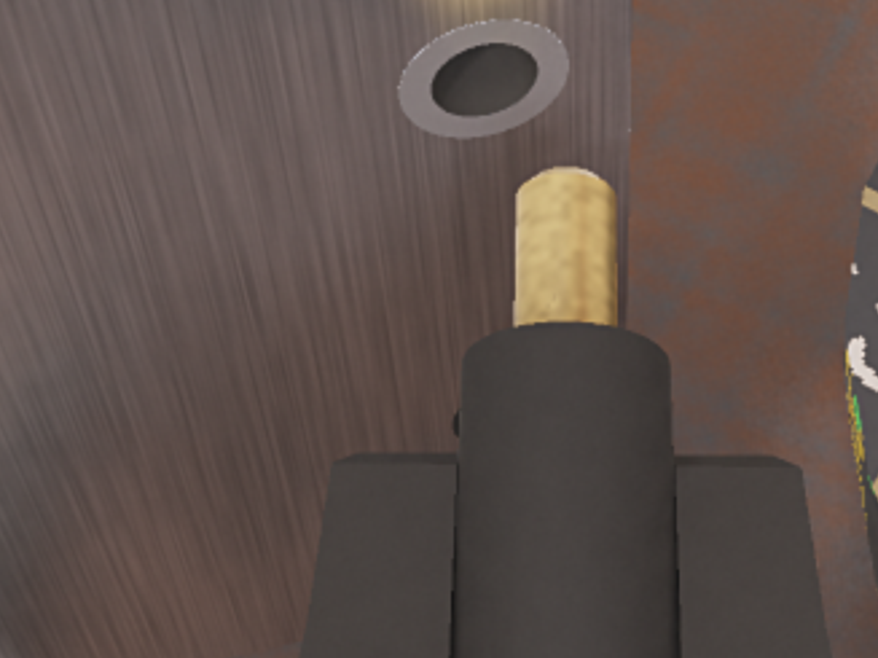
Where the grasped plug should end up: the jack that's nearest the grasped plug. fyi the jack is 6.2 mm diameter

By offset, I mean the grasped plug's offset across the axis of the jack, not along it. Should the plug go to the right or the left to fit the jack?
It should go to the left.

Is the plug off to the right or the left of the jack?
It's off to the right.

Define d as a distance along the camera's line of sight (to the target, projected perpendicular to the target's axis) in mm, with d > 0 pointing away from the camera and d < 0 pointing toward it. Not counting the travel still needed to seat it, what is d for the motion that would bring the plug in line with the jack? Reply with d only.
-3.2

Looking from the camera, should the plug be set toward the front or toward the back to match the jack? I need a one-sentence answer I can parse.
It should be set toward the front.

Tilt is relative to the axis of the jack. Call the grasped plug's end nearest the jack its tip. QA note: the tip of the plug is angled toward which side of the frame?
Right

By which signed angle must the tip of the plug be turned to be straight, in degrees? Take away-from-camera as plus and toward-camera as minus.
+5°

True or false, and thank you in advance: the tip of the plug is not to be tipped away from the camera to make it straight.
False
